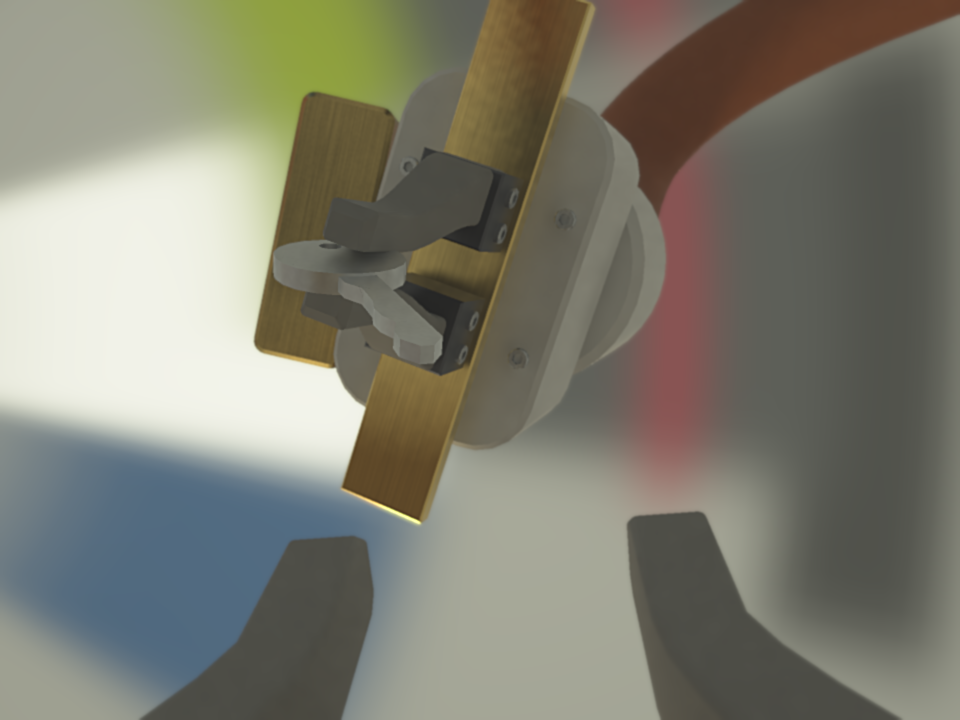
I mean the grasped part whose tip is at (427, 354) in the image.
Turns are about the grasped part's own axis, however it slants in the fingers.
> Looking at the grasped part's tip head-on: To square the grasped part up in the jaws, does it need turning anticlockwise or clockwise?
Clockwise

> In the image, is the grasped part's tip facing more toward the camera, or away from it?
Toward
